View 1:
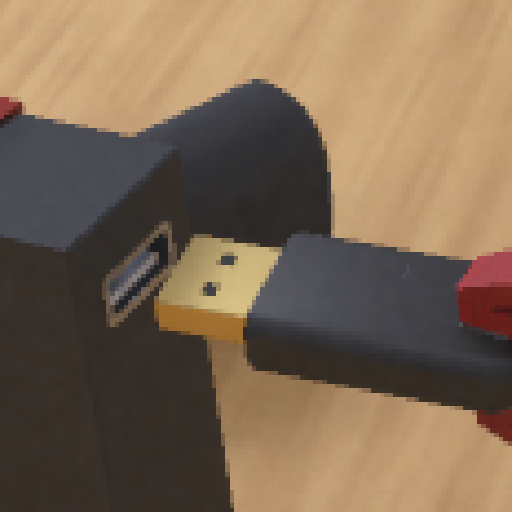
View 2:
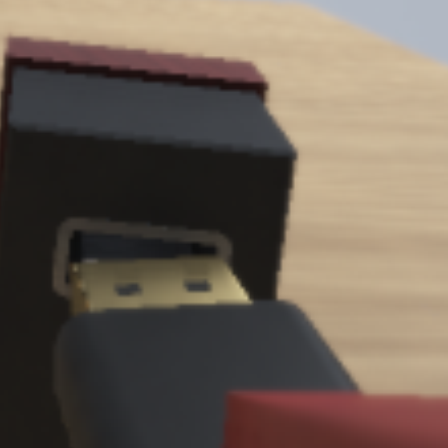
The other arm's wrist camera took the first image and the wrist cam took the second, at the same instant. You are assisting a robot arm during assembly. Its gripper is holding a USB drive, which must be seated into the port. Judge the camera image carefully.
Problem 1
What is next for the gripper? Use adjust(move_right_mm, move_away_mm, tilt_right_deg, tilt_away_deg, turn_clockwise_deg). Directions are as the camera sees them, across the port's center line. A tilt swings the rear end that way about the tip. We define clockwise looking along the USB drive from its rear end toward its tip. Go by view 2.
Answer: adjust(-0.1, 0.1, -7, -6, 6)

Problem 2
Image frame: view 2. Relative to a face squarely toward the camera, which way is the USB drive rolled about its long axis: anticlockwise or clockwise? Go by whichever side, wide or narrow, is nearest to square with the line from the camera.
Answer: clockwise
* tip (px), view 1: (175, 280)
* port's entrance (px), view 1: (139, 273)
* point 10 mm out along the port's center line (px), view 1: (212, 290)
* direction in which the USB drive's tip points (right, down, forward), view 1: [-0.95, -0.15, 0.27]
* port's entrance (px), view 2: (141, 265)
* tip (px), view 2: (146, 284)
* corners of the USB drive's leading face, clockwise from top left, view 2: (71, 261), (221, 254), (219, 307), (71, 315)
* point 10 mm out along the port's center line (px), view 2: (150, 308)
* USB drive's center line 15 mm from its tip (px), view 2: (191, 374)
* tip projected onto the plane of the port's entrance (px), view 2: (142, 264)
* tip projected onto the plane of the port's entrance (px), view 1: (139, 272)

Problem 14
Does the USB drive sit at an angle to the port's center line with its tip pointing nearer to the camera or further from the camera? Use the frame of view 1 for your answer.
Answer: nearer
